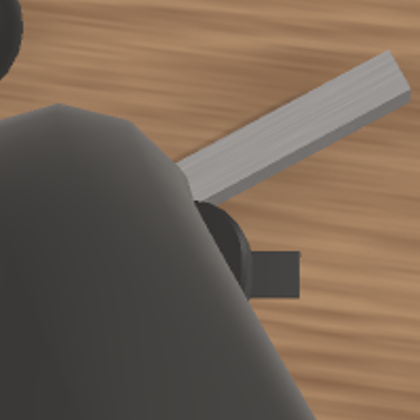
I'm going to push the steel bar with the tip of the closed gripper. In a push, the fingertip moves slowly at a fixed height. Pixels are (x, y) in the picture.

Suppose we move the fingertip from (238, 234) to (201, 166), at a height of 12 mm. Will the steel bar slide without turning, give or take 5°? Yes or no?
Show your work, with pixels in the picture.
In the picture, it goes mostly up.
The center of mass is at (276, 142).
The push's line passes left of the center of mass.
Pushing up, left of the center of mass, turns it clockwise.
Answer: No
